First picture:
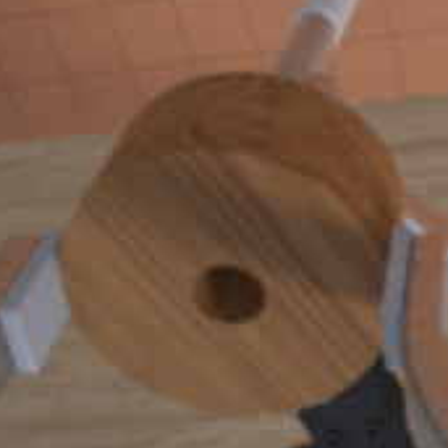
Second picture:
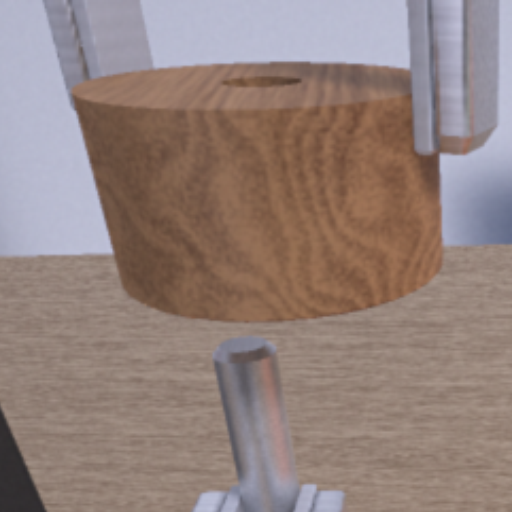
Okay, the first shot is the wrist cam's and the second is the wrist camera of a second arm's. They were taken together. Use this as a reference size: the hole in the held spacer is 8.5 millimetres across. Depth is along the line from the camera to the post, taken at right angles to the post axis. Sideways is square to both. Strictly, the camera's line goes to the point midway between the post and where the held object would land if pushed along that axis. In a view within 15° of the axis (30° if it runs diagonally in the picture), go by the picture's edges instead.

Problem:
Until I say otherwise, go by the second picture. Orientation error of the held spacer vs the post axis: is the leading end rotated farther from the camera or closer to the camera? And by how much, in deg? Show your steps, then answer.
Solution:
If it were straight, the held spacer would be seen about 76° from end-on
It's seen about 73° from end-on
Its tail end leans 76 - 73 = 3° closer to the camera, so its leading end points farther from the camera
Answer: farther, 3°

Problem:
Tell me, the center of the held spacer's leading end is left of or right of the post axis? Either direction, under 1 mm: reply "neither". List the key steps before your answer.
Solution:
Leading end at [287, 264], post at [243, 344]
Gap along the axis ≈ 9.7 mm
Pushed straight on, it lands at [299, 341]
Its miss has a component of 56.0 px right
Scale that way ≈ 8.09 px/mm
Offset = 56.0 / 8.09 = 6.9 mm
Answer: right

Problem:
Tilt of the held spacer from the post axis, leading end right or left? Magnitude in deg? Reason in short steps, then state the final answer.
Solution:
Leading end at [287, 264]
10 mm back along its center line: [275, 177]
If it were straight, that would be at [274, 176]
The difference has a component of 0.5 px right
At about 8.95 px/mm, that's 0.5 / 8.95 = 0.1 mm
Its tail end leans asin(0.1 / 10) = 1° that way, so its leading end points left
Answer: left, 1°
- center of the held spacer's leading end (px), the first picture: [261, 203]
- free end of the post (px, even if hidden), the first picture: [234, 187]
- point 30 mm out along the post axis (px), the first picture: [169, 312]
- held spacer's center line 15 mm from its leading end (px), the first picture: [237, 270]
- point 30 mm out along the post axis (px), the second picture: [192, 76]
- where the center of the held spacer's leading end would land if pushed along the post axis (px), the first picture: [277, 168]

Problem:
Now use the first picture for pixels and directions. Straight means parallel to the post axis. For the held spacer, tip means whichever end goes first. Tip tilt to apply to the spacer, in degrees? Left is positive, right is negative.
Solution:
-3°
